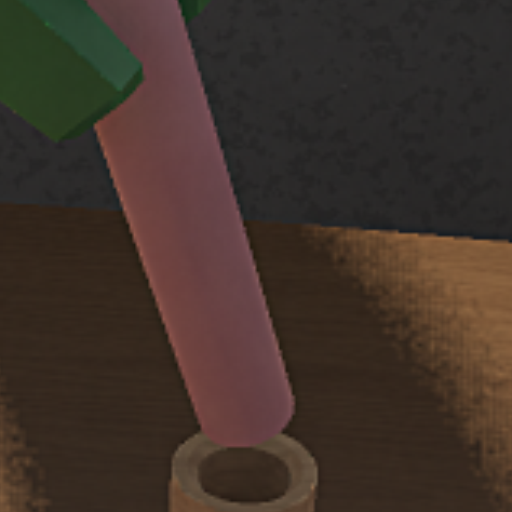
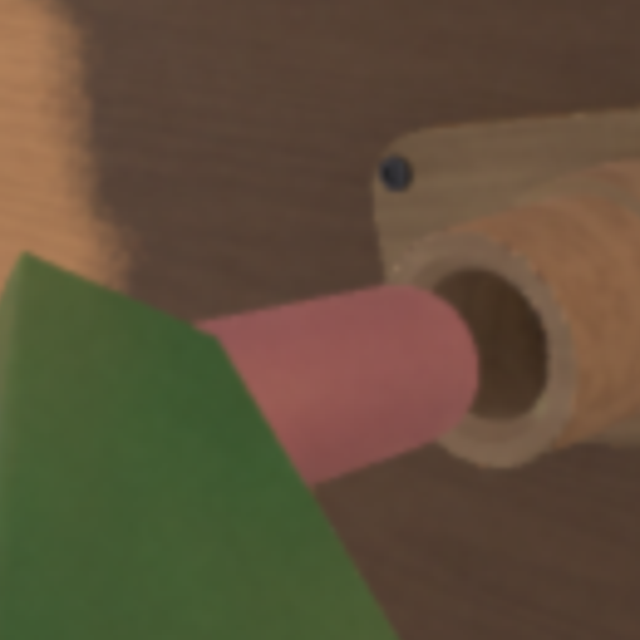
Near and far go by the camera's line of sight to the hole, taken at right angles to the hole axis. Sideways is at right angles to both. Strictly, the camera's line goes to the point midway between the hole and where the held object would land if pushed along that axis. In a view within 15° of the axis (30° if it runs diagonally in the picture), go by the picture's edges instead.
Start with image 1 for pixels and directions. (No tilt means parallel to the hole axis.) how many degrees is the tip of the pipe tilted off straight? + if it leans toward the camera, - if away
-10.5°
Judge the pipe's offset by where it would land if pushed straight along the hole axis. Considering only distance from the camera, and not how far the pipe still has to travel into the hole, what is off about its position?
It is too close to the camera
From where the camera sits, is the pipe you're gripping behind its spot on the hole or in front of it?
In front
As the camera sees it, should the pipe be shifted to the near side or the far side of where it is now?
the far side
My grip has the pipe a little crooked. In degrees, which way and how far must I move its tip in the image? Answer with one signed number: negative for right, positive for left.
16.0°
